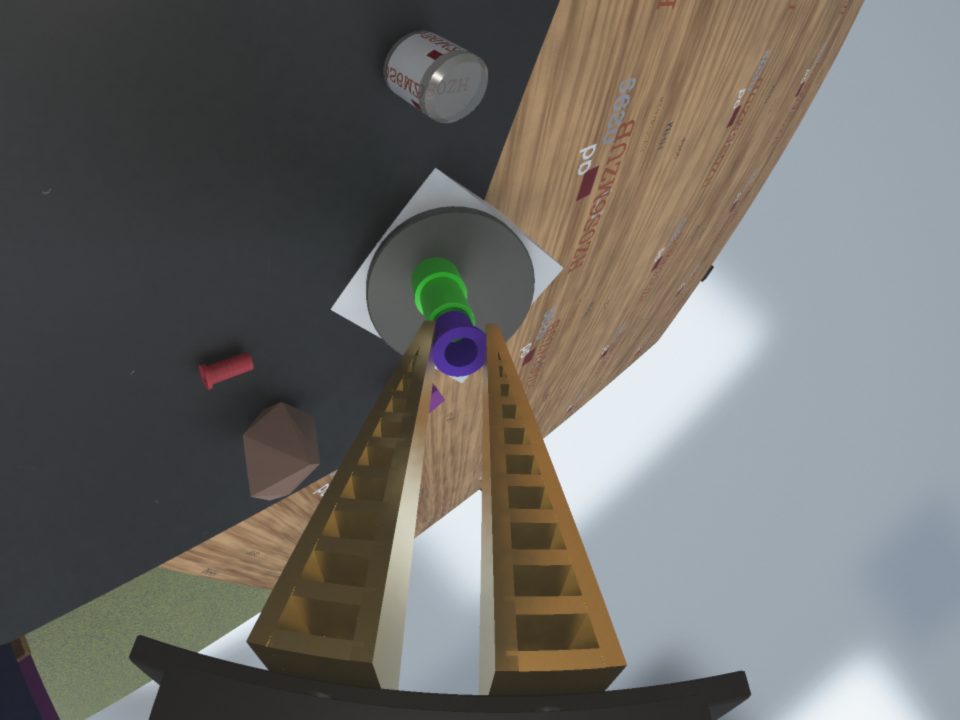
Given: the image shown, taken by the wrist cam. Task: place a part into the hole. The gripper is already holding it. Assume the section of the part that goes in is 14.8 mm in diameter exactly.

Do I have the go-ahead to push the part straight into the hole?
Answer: Yes. It's lined up and straight, so push it straight in.
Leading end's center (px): (452, 328)
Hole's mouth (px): (451, 324)
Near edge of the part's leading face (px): (446, 312)
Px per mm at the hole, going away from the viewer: 2.3
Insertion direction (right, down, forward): [-0.21, -0.54, 0.82]
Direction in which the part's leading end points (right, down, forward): [-0.21, -0.54, 0.82]
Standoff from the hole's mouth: 2.6 mm
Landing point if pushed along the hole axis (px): (451, 325)
